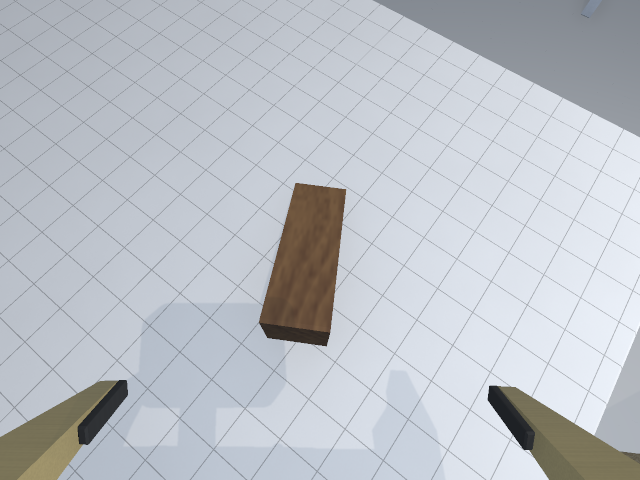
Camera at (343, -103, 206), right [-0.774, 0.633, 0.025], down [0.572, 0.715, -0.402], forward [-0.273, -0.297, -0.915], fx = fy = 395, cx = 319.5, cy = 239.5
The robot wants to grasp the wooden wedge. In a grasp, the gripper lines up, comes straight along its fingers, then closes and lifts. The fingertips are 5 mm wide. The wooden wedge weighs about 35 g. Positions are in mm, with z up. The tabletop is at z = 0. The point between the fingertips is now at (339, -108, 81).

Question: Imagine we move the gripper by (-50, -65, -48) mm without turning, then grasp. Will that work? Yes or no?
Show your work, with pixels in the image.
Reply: Open fingertips: (196, 214) and (412, 218)
Their height above the table: 33 mm
Way in: clear.
Between the pads: nothing. They close 15 mm to the side of it.
Answer: No
